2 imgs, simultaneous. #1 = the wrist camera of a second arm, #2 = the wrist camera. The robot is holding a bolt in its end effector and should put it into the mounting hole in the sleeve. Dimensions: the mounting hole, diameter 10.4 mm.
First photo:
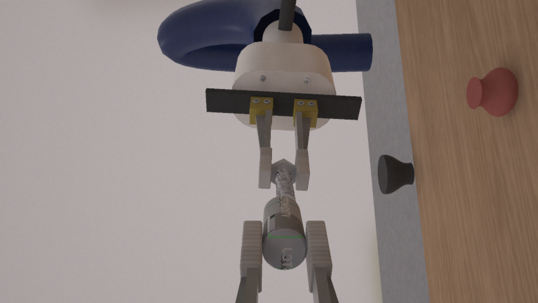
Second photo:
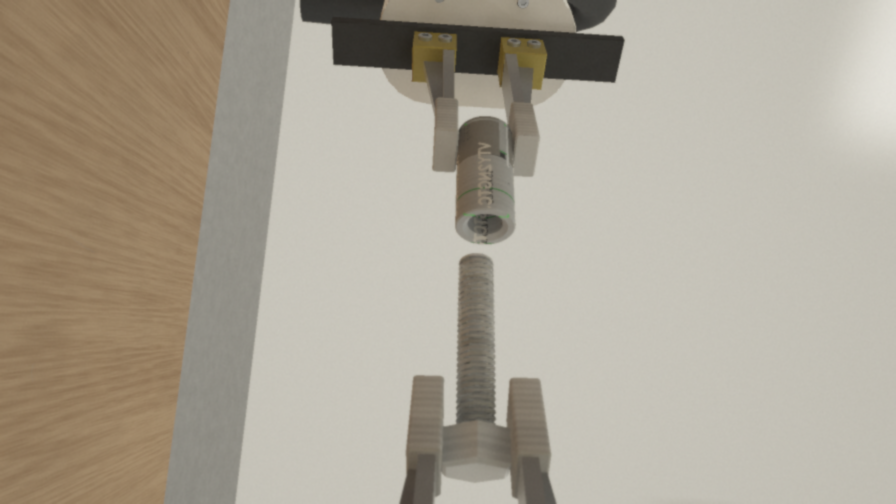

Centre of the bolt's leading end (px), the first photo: [286, 202]
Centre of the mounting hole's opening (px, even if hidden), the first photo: [281, 213]
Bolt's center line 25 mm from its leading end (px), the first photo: [284, 187]
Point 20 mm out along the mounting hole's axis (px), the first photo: [280, 198]
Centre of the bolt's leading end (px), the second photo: [476, 262]
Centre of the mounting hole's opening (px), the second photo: [485, 227]
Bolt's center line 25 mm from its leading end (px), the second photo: [476, 342]
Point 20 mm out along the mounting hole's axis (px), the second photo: [485, 286]
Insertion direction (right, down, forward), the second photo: [0.02, -0.82, 0.57]
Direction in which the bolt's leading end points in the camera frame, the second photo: [0.02, -0.82, 0.57]
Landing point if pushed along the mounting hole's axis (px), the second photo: [476, 226]
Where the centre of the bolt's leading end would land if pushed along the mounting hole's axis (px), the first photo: [287, 212]
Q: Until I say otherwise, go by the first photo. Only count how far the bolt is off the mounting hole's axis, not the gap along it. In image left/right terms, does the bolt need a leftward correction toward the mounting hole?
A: Yes
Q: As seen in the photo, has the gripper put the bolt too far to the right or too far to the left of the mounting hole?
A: It has put it too far to the right.
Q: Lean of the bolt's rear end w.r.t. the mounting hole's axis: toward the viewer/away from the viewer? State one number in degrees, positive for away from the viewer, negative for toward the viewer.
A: 0
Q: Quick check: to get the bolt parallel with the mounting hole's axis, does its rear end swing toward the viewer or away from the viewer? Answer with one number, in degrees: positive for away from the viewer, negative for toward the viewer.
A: 0
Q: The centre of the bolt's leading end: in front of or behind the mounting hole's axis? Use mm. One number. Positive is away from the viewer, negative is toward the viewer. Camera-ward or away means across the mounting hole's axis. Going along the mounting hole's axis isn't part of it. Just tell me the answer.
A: -0.3
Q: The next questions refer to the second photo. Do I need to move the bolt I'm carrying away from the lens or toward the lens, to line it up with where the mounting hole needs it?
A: I need to move it away from the lens.
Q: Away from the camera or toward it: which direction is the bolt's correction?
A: Away from the camera.
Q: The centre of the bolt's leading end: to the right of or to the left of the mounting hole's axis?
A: Left
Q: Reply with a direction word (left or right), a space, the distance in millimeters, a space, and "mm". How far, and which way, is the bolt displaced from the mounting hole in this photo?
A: left 2.7 mm
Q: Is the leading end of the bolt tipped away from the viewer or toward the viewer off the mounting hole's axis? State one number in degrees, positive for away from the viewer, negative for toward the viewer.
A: 0
